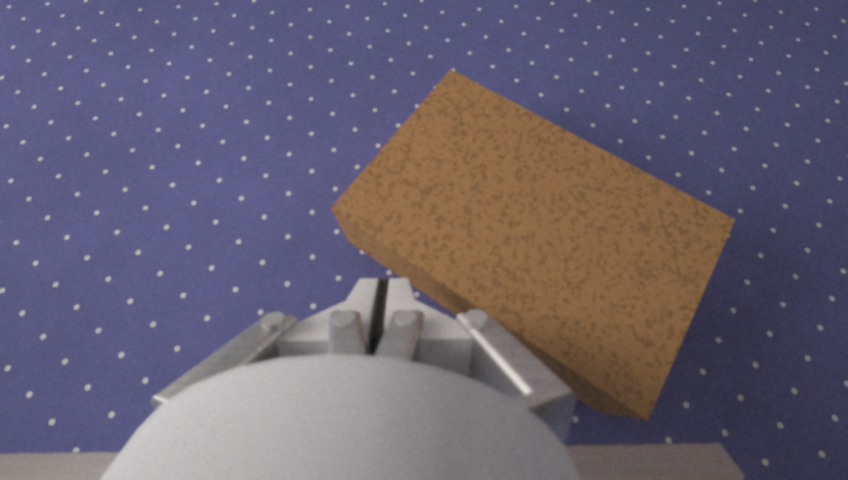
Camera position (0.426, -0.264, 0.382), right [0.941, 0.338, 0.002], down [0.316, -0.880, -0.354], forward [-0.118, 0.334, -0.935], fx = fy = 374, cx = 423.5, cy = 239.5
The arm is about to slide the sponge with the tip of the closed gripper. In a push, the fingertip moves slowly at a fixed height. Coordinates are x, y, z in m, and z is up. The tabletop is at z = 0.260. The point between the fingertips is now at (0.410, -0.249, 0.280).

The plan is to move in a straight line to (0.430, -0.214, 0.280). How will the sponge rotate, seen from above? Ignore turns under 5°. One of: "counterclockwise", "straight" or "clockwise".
clockwise

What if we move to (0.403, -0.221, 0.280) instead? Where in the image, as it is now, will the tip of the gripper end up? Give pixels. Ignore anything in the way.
(398, 209)
